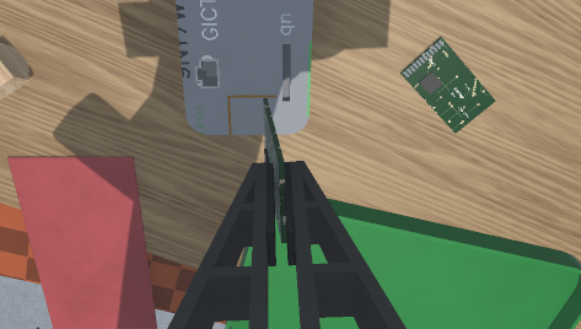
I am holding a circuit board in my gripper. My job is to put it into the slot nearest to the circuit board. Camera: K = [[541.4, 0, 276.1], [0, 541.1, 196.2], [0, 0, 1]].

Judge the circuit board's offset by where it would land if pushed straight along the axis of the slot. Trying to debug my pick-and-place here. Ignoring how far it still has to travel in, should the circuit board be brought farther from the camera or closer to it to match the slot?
Farther
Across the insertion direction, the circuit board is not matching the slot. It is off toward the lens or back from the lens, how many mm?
Toward the lens, 4.4 mm.
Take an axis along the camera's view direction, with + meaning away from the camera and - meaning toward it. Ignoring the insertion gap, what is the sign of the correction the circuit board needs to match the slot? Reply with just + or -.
+
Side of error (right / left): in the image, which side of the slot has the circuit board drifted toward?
Left
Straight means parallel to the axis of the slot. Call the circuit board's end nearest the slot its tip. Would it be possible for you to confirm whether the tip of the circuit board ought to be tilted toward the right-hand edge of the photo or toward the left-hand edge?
It ought to be tilted toward the right-hand edge.
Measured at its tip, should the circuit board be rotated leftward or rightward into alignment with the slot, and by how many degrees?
Rightward, 5.5°
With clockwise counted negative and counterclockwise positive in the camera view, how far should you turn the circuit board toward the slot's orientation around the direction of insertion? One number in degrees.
-2.0°
